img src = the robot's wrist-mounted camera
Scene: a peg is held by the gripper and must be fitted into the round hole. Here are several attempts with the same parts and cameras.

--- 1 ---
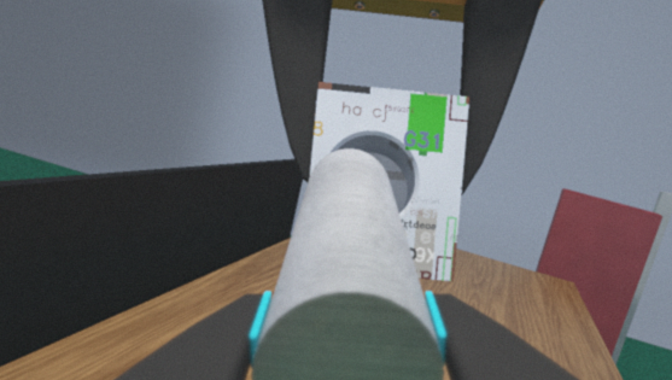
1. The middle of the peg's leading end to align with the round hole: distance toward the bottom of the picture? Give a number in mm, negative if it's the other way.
-5.0
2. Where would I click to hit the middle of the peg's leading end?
[349, 189]
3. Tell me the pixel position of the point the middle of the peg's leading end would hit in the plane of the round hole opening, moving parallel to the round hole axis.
[349, 192]
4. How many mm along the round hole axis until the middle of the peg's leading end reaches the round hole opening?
Hard to tell from nearly end-on: about 4 to 25 mm. A side view would settle it.

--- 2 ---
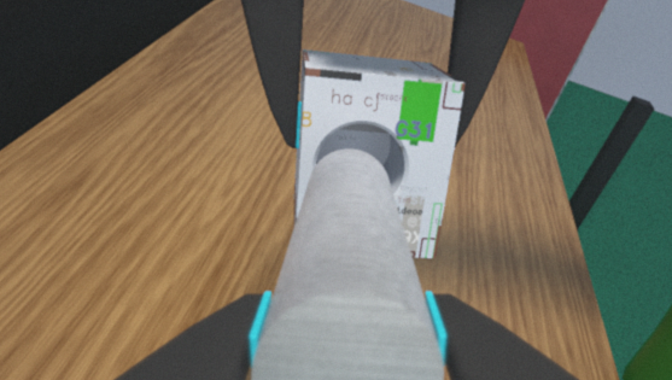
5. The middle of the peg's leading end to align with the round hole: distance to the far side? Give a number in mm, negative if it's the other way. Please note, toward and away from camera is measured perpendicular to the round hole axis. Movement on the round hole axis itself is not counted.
-2.1
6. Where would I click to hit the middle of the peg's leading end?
[349, 189]
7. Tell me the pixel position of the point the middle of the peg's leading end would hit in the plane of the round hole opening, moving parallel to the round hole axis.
[346, 179]
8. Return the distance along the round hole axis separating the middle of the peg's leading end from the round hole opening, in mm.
10.6 mm

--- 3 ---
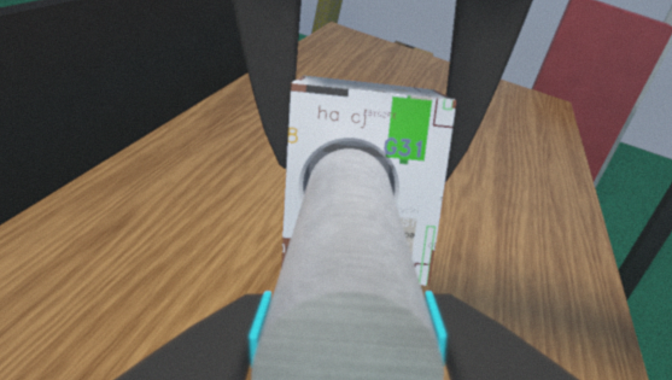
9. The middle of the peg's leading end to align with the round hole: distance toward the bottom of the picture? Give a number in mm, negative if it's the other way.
0.0
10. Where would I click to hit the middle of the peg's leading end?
[349, 189]
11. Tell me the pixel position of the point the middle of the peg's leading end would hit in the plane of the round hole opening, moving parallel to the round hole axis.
[349, 188]
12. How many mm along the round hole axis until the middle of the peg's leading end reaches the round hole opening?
Hard to tell from nearly end-on: about 0 to 19 mm. A side view would settle it.

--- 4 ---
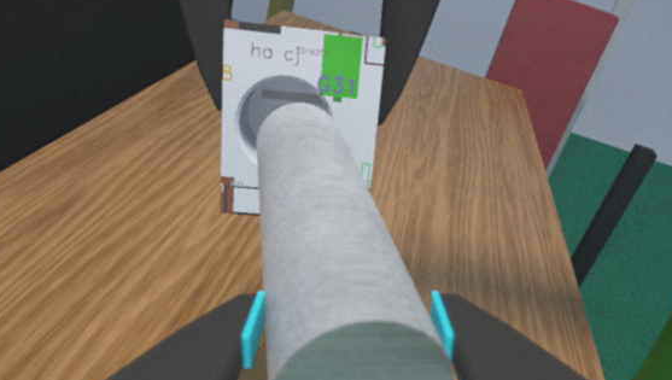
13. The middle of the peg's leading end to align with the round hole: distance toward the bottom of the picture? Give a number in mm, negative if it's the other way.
-3.9
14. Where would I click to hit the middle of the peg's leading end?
[299, 145]
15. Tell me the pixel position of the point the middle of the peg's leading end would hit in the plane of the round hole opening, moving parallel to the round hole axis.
[300, 136]
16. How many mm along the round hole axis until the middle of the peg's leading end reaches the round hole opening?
Hard to tell from nearly end-on: about 13 to 35 mm. A side view would settle it.
